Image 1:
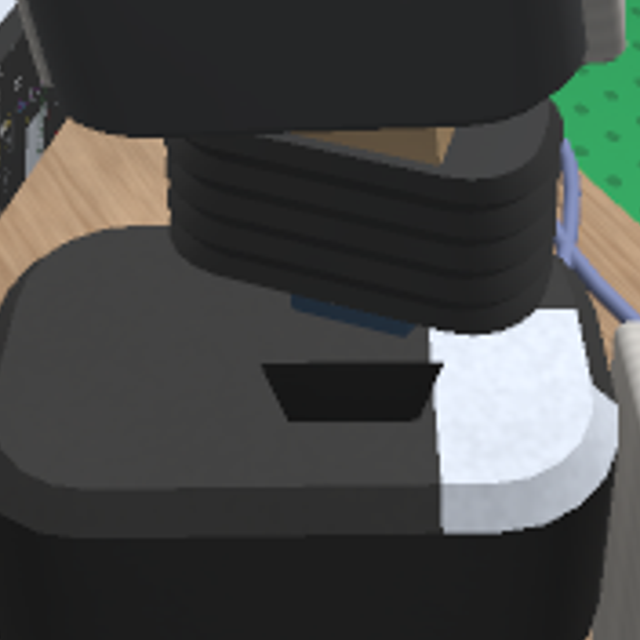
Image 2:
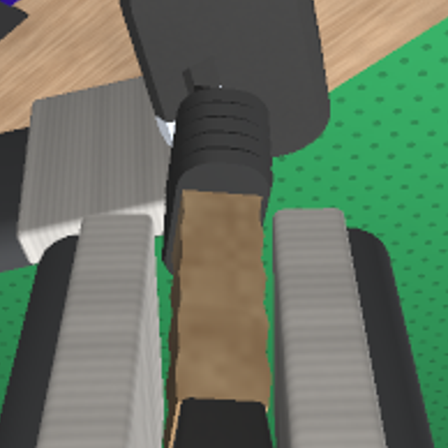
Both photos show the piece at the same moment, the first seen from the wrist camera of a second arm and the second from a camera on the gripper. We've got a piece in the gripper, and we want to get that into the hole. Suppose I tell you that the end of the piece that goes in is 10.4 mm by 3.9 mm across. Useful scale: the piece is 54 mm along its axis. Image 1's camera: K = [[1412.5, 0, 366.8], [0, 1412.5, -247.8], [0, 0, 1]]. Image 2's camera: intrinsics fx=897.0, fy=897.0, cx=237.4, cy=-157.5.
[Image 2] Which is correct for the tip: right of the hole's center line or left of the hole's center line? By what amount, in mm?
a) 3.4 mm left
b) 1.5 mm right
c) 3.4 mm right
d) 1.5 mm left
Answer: b
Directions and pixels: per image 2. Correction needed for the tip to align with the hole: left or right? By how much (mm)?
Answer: left, 1.5 mm
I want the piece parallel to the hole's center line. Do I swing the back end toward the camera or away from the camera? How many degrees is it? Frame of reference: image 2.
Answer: 0 deg
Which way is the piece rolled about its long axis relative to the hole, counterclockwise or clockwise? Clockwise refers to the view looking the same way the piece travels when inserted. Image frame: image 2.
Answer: clockwise
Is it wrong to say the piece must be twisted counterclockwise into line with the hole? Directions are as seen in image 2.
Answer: No
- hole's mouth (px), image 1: [353, 392]
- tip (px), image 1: [358, 300]
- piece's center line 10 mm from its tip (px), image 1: [360, 166]
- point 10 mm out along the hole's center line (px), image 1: [354, 265]
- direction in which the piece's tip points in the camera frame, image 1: [-0.01, 0.91, 0.42]
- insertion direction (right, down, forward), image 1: [-0.01, 0.91, 0.42]
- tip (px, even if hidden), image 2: [215, 124]
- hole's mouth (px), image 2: [204, 89]
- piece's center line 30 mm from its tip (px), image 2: [215, 360]
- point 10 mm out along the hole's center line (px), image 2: [203, 149]
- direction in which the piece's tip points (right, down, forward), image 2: [-0.02, -0.49, 0.87]
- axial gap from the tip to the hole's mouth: 5.9 mm
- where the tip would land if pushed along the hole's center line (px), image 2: [215, 89]
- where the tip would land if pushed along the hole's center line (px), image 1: [357, 373]
